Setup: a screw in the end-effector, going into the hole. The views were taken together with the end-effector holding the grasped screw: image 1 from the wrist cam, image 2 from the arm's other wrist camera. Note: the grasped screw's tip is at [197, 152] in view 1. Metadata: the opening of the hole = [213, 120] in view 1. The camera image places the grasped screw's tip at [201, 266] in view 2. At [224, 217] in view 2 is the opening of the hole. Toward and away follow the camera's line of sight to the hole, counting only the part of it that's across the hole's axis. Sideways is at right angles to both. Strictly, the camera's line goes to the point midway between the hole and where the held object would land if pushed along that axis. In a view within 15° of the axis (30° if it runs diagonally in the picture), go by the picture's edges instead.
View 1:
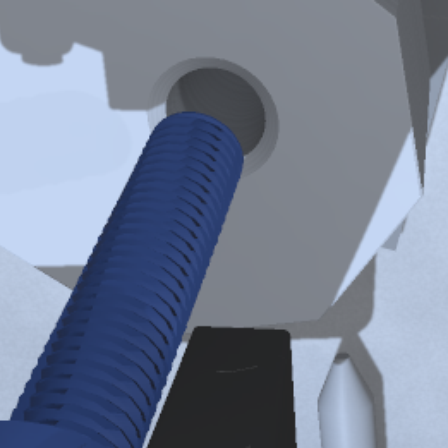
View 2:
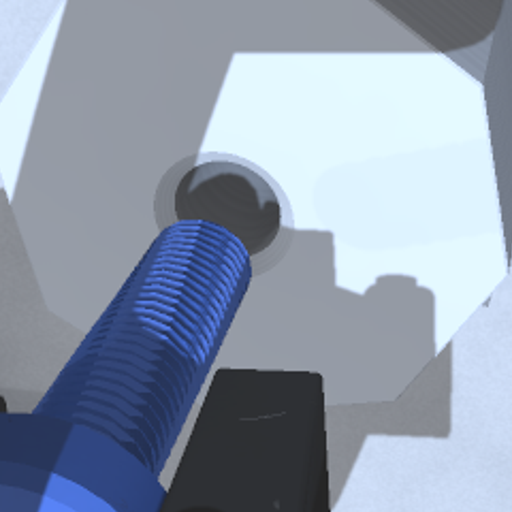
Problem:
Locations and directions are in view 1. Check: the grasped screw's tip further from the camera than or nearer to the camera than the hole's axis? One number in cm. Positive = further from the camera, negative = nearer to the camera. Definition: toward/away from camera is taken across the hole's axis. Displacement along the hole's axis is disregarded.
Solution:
0.0

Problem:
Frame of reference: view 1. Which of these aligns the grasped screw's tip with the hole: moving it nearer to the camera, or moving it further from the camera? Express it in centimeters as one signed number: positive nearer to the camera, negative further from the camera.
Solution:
0.0

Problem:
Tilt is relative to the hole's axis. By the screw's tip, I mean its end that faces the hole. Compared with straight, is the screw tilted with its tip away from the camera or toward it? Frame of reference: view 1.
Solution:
It's tilted with its tip toward the camera.

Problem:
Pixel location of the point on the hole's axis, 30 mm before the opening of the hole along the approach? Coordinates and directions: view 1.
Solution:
[171, 214]

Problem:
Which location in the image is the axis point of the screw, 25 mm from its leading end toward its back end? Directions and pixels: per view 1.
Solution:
[149, 264]

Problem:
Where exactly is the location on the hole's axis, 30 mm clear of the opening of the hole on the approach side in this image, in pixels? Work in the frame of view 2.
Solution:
[161, 338]

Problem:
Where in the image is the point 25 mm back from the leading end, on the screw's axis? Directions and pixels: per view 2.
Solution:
[152, 348]

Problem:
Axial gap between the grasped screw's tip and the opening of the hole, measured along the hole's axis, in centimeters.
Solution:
1.2 cm

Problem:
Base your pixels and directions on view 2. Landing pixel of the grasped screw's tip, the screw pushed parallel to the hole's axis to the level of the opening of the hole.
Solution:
[224, 220]

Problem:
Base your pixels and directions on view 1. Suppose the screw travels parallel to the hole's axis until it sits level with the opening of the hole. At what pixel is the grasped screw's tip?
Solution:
[213, 117]

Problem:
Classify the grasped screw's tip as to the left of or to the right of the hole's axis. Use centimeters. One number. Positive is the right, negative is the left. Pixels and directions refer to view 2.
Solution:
0.0

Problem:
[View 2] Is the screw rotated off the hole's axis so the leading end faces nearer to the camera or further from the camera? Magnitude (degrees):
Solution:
8.2° further

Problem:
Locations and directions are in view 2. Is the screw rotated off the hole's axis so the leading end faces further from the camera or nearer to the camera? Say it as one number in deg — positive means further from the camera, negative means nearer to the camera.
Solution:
8.2
